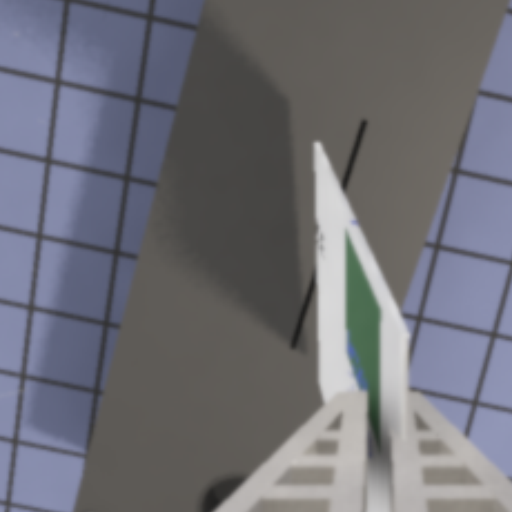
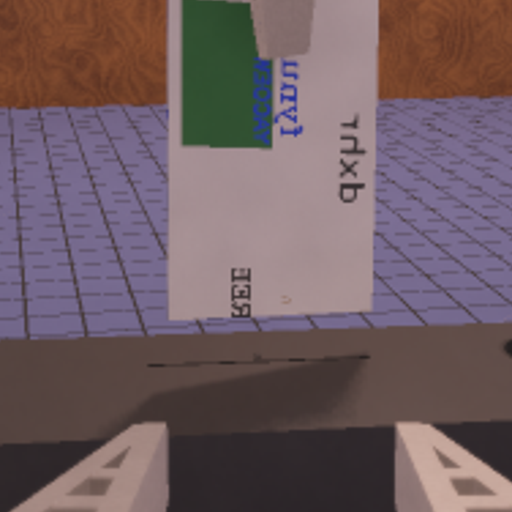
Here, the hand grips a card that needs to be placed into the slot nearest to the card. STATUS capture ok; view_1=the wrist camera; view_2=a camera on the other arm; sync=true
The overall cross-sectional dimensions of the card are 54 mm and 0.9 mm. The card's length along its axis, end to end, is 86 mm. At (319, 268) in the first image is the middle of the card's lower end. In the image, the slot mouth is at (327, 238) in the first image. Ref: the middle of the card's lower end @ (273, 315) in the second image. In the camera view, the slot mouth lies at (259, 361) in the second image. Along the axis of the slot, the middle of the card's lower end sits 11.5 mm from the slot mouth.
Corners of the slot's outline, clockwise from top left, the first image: (360, 123), (366, 125), (296, 345), (290, 344)
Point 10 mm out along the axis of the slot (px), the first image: (323, 251)
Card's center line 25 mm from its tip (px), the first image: (336, 320)
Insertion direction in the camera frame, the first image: [0.03, -0.31, 0.95]
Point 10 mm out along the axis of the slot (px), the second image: (260, 322)
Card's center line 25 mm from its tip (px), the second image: (275, 210)
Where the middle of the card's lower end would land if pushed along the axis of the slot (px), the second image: (273, 360)
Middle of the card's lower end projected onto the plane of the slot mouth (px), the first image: (323, 253)
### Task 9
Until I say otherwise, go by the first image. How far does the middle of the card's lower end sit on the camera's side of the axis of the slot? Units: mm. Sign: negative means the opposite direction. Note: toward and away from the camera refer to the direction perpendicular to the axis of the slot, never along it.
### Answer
-3.4
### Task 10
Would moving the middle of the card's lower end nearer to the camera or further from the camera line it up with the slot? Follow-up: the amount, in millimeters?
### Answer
Nearer, 3.4 mm
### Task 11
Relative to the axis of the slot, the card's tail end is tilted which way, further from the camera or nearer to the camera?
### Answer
Further
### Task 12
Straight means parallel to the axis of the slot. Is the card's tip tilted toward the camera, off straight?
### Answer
Yes.
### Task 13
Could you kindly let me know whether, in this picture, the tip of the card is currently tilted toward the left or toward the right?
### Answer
The tip is tilted toward the left.
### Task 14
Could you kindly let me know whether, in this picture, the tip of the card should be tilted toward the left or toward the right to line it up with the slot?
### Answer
The tip should be tilted toward the right.
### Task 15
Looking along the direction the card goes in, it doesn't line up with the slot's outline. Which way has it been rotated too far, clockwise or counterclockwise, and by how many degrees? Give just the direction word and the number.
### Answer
counterclockwise 18
